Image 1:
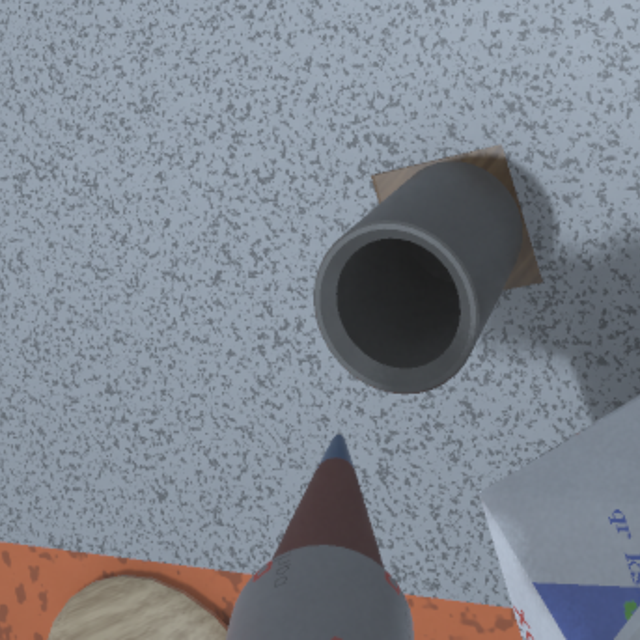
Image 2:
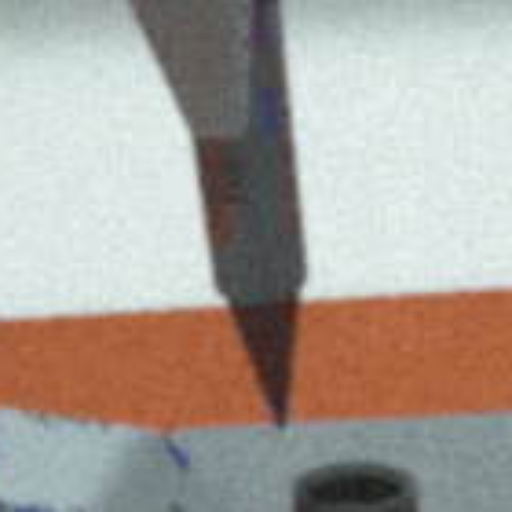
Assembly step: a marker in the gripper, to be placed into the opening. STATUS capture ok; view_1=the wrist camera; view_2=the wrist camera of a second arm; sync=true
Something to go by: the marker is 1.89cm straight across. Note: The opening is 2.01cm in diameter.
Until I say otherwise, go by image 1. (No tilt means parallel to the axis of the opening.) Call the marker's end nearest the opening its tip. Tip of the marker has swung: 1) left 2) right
1

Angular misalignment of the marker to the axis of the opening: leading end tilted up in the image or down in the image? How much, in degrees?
0 deg

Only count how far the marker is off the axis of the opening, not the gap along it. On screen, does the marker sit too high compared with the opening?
No

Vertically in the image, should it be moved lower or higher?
Higher

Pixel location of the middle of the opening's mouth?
(393, 308)

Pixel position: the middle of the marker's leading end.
(338, 441)

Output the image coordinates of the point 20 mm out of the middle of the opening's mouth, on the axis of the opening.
(348, 365)

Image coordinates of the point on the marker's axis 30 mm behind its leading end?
(325, 591)

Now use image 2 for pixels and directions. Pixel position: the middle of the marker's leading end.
(282, 428)

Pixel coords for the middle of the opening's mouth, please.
(354, 483)

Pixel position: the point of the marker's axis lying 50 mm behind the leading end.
(252, 216)

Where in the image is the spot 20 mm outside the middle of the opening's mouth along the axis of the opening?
(351, 392)

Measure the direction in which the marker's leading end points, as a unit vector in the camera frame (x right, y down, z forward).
[0.07, 0.86, 0.50]

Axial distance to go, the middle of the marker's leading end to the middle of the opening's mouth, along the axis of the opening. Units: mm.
10.3 mm

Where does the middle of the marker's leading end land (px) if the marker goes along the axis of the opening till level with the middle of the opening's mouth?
(284, 472)

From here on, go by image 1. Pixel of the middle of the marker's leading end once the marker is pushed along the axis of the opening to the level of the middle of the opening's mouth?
(362, 406)

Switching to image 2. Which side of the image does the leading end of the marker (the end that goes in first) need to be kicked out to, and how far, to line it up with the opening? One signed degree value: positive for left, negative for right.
3°

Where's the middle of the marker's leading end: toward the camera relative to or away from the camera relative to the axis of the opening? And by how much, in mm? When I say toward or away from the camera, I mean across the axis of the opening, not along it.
away, 7.7 mm

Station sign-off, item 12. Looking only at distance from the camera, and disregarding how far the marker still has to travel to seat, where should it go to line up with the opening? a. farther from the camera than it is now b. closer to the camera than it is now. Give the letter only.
b
